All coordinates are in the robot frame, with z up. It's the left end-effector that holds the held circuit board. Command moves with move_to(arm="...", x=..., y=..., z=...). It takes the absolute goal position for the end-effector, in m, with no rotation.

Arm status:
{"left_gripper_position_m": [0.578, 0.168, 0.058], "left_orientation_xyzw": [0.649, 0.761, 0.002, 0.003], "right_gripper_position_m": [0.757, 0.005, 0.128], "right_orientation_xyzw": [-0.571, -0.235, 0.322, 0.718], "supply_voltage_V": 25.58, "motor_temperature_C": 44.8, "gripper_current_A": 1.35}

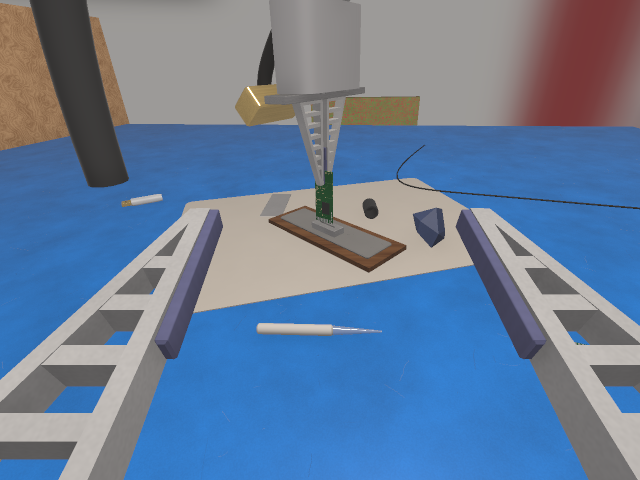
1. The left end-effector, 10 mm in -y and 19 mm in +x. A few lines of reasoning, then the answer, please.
Now at [0.578, 0.168, 0.058]
Move by [0.019, -0.010, 0.000]
x: 0.578 + 0.019 = 0.597
y: 0.168 - 0.010 = 0.158
z: 0.058 + 0.000 = 0.058
Answer: move_to(arm="left", x=0.597, y=0.158, z=0.058)
